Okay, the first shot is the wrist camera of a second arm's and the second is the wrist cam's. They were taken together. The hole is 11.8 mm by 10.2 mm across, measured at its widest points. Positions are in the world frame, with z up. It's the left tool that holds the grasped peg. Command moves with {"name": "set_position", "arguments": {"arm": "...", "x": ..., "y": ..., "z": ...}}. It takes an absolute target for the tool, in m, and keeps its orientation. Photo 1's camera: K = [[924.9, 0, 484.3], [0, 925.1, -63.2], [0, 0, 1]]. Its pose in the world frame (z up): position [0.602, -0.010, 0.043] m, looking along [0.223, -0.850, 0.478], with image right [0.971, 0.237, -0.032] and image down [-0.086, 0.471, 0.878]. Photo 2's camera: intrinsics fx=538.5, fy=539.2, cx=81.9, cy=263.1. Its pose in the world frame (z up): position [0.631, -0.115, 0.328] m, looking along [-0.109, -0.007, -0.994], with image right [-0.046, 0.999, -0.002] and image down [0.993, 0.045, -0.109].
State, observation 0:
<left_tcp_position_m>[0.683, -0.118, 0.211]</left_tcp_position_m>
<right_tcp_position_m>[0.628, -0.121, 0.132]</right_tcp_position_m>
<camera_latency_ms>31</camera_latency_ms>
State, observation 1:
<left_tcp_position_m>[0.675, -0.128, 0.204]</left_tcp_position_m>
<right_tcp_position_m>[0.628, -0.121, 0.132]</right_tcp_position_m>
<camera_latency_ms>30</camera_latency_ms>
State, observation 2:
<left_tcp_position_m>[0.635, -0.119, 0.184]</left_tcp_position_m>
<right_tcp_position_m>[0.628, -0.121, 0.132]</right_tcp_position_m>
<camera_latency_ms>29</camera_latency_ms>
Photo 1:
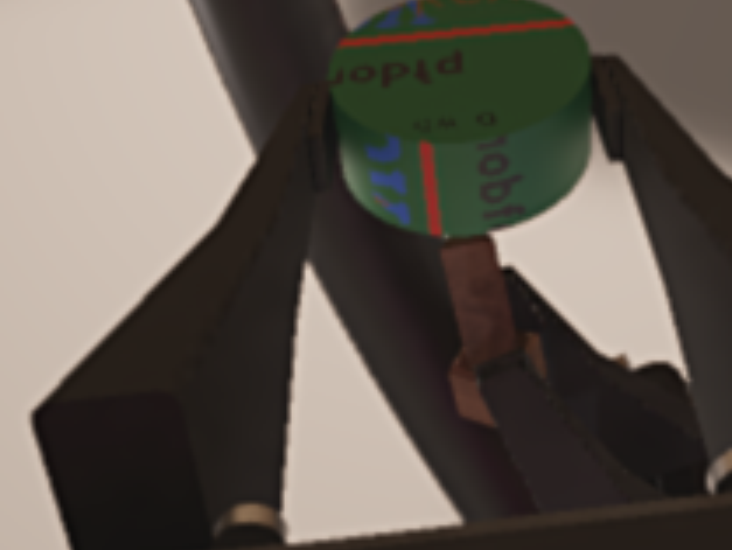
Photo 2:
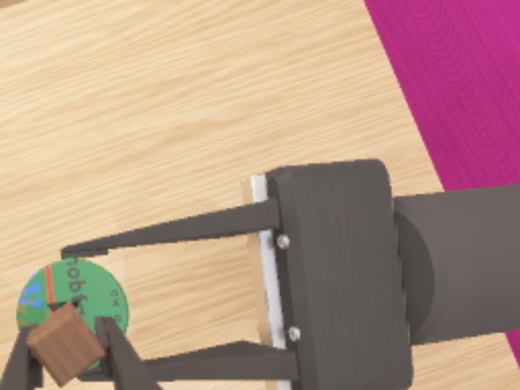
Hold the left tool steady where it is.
{"name": "set_position", "arguments": {"arm": "left", "x": 0.635, "y": -0.119, "z": 0.184}}
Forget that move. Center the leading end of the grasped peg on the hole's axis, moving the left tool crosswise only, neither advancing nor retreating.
{"name": "set_position", "arguments": {"arm": "left", "x": 0.635, "y": -0.118, "z": 0.184}}
